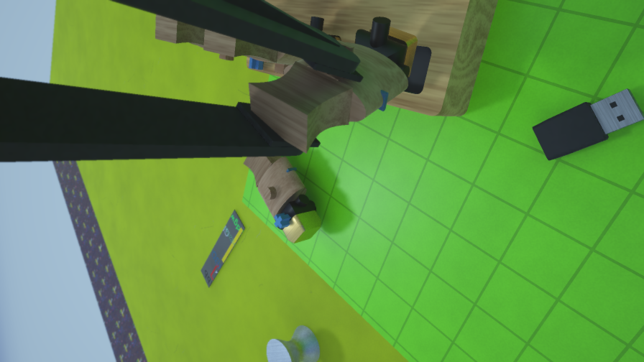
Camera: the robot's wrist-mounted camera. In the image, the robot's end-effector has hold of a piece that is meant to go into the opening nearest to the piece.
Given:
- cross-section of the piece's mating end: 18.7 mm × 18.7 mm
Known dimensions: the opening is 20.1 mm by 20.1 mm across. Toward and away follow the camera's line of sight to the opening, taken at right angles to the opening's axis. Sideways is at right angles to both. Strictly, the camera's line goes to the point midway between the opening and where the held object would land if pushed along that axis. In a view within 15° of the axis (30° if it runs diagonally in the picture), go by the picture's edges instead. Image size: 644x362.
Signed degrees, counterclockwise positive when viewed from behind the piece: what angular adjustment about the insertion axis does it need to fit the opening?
+13
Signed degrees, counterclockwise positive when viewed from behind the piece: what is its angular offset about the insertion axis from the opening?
-13
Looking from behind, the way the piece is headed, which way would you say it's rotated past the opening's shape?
Clockwise.
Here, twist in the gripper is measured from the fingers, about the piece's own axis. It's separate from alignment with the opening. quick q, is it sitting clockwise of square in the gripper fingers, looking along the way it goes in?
no
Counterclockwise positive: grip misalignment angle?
+15°
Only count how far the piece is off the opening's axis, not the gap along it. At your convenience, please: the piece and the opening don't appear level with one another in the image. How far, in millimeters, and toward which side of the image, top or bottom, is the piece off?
Toward the top, 7 mm
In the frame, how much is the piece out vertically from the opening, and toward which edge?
7 mm, toward the top edge
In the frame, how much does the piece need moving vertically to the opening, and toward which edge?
7 mm, toward the bottom edge
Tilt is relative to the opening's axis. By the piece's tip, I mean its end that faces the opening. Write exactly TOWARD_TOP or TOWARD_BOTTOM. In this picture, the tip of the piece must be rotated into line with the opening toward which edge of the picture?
TOWARD_BOTTOM
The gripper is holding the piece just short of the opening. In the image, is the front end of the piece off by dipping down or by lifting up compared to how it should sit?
up
